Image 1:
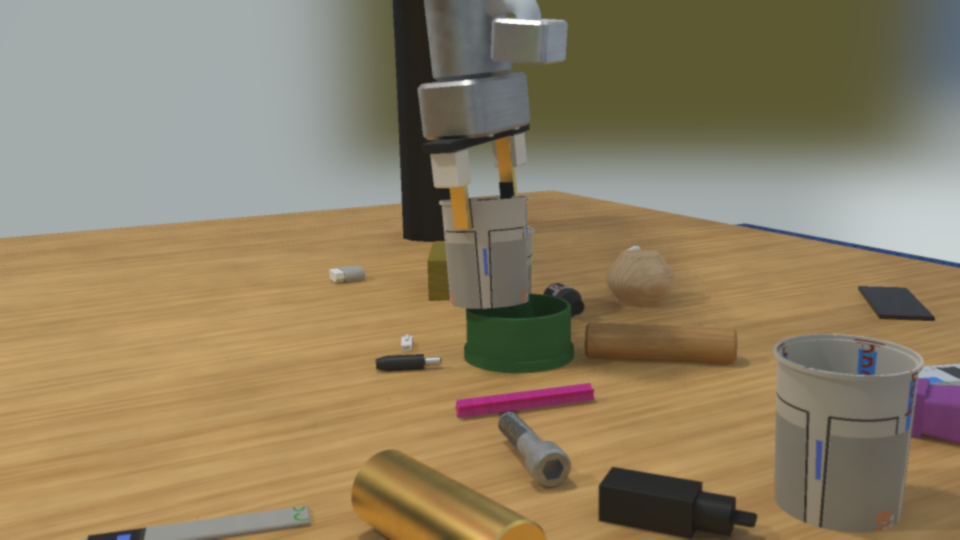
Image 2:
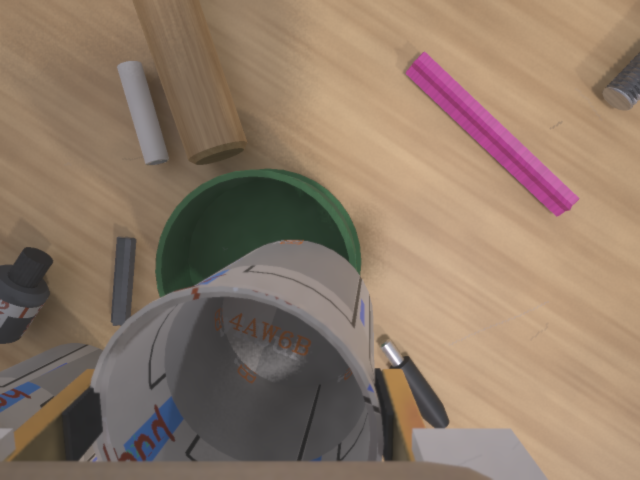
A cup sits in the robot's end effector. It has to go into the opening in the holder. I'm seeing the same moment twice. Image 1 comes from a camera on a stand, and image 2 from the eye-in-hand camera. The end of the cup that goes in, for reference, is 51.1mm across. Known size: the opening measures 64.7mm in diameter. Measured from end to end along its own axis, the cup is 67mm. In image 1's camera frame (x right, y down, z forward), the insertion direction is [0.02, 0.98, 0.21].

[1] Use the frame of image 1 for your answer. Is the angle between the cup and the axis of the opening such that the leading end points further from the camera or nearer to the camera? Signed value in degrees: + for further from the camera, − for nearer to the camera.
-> -5.3
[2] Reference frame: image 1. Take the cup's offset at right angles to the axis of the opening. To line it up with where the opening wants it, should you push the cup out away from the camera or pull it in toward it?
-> Push out
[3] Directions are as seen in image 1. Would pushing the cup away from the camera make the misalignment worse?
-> No
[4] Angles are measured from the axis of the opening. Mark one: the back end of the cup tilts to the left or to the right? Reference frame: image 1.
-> left
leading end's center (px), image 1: (489, 301)
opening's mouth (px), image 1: (518, 305)
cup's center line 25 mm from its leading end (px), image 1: (487, 263)
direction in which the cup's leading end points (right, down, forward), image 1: [0.06, 0.99, 0.12]
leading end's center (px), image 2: (295, 316)
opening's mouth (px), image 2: (254, 272)
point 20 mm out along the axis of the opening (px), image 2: (240, 283)
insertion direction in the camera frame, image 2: [0.07, -0.10, 0.99]
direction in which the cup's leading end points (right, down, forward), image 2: [0.13, -0.18, 0.98]
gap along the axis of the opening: 4.3 mm
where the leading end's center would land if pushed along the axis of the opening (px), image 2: (296, 313)
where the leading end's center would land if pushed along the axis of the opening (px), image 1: (489, 308)
